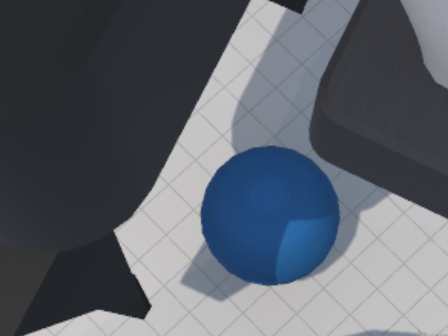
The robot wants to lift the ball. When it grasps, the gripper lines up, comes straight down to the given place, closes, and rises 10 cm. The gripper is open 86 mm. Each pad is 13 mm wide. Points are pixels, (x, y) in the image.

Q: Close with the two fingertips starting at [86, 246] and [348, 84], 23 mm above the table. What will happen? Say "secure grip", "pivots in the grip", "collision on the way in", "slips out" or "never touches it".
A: slips out
